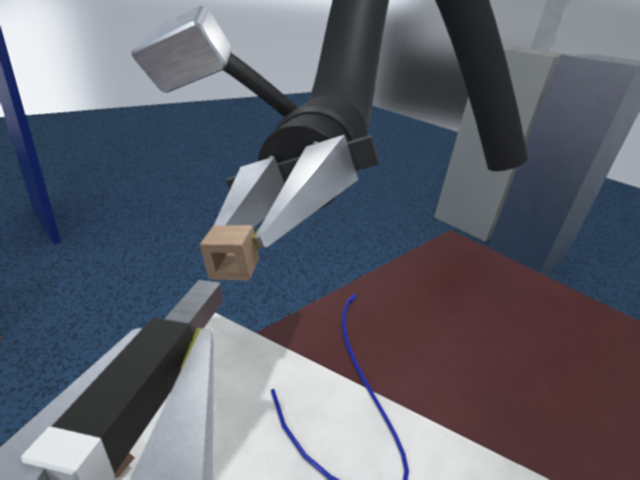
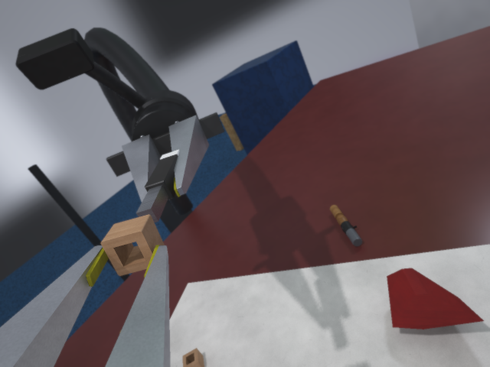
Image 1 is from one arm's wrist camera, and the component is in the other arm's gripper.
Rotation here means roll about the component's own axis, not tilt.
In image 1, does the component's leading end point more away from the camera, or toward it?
toward
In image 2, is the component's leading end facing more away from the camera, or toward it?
away
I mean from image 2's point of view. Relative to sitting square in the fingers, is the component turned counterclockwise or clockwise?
counterclockwise
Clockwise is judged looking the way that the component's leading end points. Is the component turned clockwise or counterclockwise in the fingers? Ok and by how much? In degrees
counterclockwise, 16.3°
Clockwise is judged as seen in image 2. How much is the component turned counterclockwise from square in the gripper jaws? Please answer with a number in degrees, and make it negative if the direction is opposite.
+16.3
